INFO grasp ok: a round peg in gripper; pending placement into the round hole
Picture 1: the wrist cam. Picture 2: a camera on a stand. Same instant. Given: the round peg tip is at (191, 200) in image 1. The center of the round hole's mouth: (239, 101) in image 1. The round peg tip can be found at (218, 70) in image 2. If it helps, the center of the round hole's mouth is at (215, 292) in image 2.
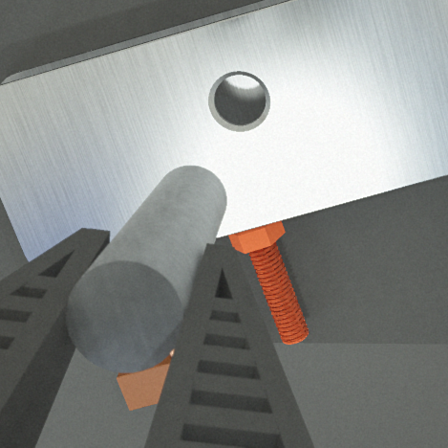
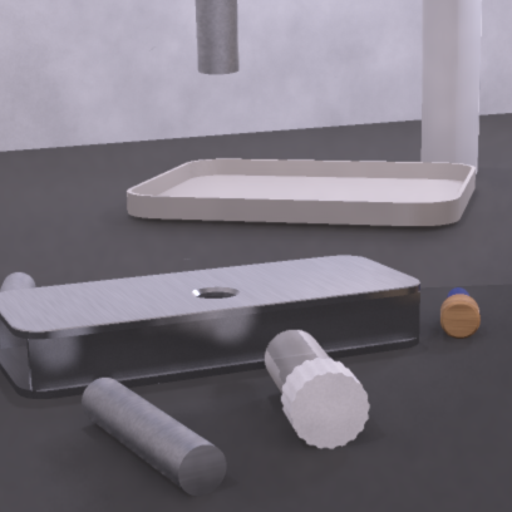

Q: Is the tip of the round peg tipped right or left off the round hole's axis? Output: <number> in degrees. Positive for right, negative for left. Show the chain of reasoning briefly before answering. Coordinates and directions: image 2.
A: Tip at (218, 70)
20 mm back along its center line: (216, 13)
If it were straight, that would be at (217, 12)
The difference has a component of 0.5 px left
At about 2.85 px/mm, that's 0.5 / 2.85 = 0.2 mm
Its tail end leans asin(0.2 / 20) = 1° that way, so its tip points right
Answer: 1
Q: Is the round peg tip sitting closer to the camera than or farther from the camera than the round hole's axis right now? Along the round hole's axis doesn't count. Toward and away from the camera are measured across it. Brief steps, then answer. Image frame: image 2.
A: Image 2: tip at (218, 70), round hole at (215, 292)
Image 1: tip at (191, 200), round hole at (239, 101)
Let g be the gap along the axis, d the offset away from image 2's camera, and s the offset to the right in image 2
s ≈ 3.1 mm
In image 2 it looks 79.3 mm out along the axis: 0.97 g + 0.24 d = 79.3
In image 1 it looks 22.2 mm out along the axis: 0.25 g + 0.93 d + 0.26 s = 22.2
Solving: g = 81.5 mm, d = 1.1 mm
Answer: Farther
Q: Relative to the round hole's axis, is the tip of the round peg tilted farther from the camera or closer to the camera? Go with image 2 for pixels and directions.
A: Farther
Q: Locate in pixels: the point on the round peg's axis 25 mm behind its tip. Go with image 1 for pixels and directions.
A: (174, 230)
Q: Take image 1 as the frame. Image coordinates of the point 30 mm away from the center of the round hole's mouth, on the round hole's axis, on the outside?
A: (230, 129)
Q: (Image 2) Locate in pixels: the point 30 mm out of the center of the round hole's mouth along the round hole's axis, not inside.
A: (213, 213)
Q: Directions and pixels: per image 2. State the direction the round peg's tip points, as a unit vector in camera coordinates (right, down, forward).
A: [0.02, 0.92, 0.40]
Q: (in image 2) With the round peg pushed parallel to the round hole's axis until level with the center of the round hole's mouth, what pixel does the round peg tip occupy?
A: (224, 291)
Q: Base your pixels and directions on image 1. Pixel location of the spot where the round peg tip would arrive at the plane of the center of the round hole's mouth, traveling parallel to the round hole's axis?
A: (228, 105)
